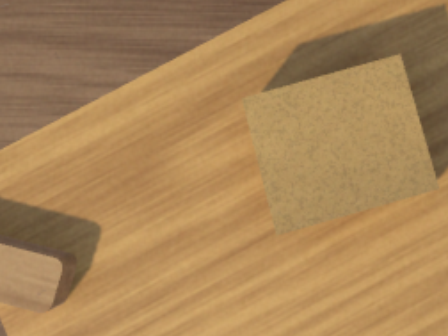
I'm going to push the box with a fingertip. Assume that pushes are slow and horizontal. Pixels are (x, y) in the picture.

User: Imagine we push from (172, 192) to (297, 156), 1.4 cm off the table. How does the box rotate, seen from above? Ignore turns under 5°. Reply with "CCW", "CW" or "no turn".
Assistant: no turn
